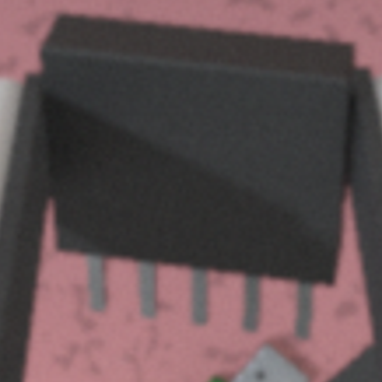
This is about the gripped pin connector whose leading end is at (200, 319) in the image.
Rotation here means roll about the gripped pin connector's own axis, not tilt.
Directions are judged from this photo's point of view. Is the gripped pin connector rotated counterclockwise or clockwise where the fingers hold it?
clockwise
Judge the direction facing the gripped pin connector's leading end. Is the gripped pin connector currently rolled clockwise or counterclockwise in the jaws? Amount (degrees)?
12 degrees counterclockwise
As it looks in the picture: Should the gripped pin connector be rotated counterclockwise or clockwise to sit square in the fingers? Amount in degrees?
12 degrees counterclockwise
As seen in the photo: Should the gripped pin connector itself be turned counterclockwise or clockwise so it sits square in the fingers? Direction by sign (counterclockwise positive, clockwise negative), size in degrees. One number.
12
